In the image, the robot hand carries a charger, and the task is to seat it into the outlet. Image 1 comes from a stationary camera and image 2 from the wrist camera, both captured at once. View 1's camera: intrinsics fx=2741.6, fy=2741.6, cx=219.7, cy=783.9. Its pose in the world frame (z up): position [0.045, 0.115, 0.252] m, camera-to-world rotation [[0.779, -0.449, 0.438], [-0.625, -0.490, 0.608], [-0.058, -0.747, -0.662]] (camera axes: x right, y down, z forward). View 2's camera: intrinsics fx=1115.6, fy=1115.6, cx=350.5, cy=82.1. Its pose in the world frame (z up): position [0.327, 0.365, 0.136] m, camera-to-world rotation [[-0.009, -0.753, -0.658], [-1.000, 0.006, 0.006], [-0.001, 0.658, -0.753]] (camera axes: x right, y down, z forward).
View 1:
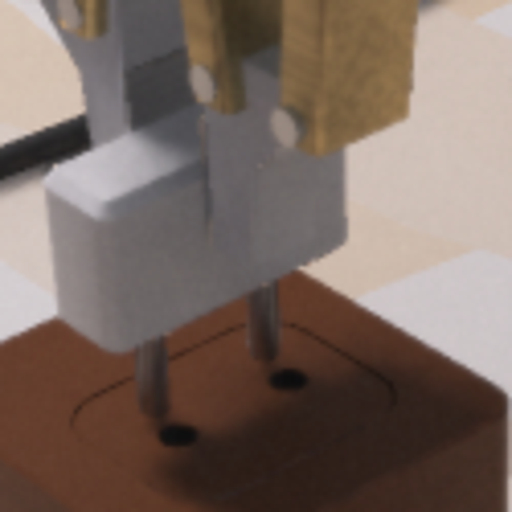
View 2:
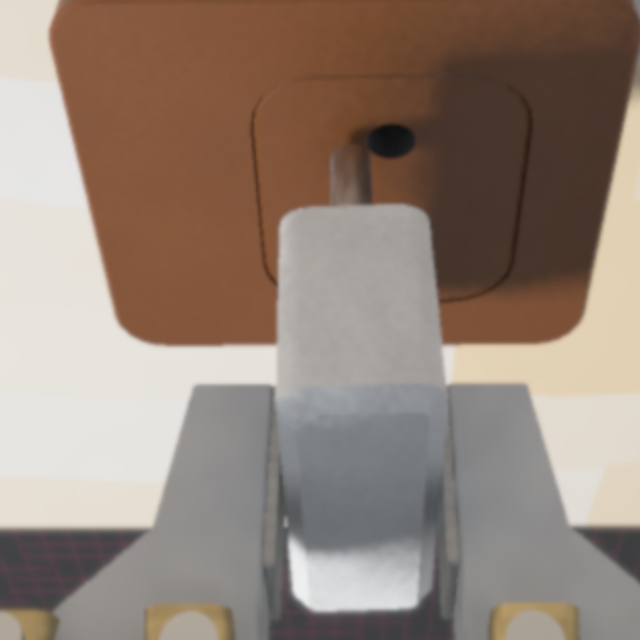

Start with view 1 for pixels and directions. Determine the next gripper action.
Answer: Shift the charger 2.9 mm right and 3.6 mm toward the camera. Then push it straight in.
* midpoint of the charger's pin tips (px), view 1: [210, 382]
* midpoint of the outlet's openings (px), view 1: [233, 407]
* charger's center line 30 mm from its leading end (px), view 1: [198, 186]
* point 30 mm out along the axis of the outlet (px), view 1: [221, 209]
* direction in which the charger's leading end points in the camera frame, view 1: [0.05, 0.73, 0.68]
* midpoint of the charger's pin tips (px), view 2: [351, 212]
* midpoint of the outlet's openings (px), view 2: [389, 199]
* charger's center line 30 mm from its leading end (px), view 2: [360, 445]
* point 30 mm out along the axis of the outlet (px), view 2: [397, 425]
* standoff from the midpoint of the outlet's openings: 1.9 mm
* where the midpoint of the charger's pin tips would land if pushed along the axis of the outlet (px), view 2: [351, 200]
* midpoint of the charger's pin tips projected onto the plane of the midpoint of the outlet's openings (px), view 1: [211, 394]
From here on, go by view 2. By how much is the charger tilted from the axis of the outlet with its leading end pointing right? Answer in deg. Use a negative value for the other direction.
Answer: -2
